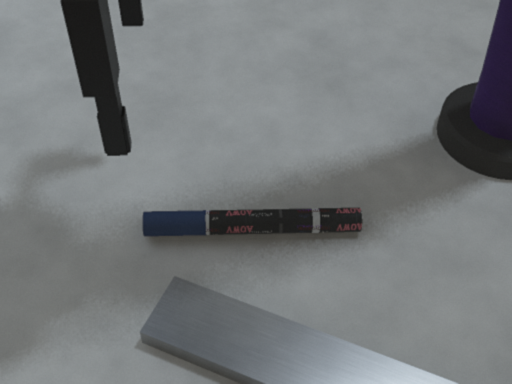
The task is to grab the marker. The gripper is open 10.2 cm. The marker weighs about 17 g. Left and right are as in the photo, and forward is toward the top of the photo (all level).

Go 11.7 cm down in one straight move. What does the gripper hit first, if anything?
The table
